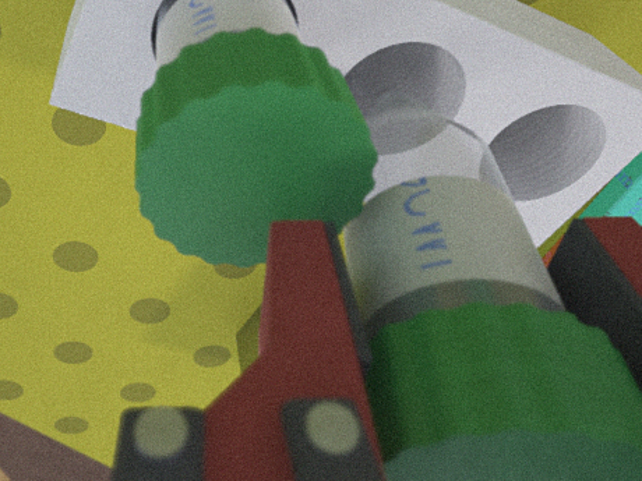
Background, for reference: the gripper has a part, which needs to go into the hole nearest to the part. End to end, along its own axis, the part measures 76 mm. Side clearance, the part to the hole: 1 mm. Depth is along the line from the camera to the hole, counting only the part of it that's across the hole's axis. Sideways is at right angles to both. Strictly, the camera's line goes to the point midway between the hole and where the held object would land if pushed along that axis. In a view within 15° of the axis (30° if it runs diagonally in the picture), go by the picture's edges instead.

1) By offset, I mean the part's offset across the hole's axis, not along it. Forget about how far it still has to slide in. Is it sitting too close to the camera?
Yes
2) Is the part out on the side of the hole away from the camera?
No
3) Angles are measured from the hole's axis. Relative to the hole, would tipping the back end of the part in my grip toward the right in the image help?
Yes
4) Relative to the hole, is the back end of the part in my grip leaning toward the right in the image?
No
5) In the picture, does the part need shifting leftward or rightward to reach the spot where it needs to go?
It needs shifting rightward.
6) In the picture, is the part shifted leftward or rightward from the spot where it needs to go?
It's shifted leftward.
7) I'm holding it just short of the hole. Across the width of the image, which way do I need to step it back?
To the right.
